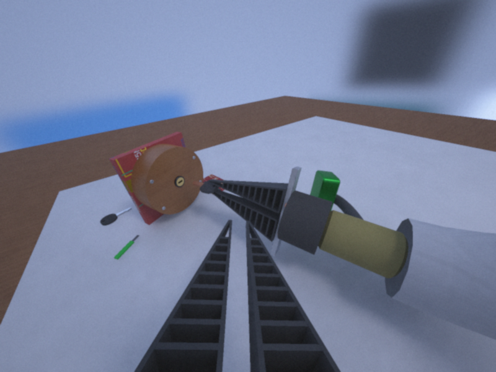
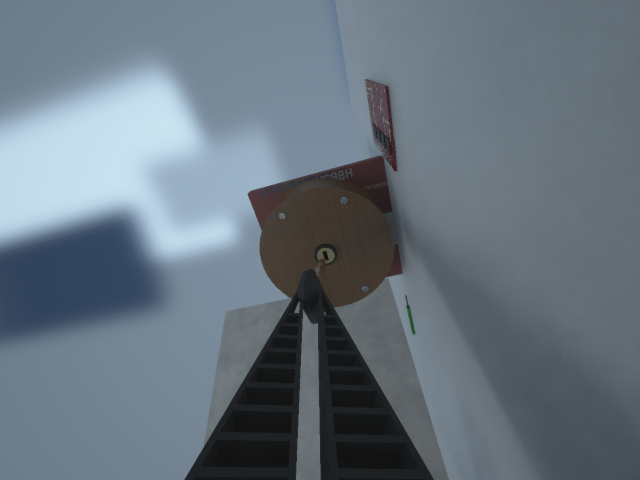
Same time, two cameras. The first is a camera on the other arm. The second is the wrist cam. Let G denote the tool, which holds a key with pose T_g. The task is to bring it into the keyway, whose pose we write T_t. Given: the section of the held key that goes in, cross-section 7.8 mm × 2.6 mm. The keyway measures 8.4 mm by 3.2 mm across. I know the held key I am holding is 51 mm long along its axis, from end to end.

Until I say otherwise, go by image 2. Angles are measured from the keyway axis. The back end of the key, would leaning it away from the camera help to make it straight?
No
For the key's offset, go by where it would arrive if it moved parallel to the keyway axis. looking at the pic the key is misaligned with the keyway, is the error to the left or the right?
to the left
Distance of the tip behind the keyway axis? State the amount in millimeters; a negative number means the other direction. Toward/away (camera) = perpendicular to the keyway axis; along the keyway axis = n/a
-7.2
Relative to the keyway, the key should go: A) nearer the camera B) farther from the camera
B
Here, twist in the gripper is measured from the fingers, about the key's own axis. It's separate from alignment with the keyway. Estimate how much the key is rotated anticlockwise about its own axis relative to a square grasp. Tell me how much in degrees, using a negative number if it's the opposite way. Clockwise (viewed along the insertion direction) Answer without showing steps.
28.0
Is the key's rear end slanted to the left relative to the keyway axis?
yes
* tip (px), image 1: (193, 182)
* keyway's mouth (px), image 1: (180, 181)
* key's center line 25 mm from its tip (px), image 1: (204, 184)
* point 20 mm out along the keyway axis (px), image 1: (189, 184)
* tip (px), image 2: (322, 260)
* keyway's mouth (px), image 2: (325, 255)
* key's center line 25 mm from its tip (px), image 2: (316, 282)
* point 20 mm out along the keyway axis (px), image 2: (325, 268)
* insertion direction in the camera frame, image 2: [0.03, -0.41, 0.91]
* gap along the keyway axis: 20.6 mm
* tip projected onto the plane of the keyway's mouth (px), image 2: (323, 247)
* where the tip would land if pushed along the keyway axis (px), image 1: (184, 179)
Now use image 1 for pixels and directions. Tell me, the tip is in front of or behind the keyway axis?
behind
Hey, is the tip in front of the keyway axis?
no
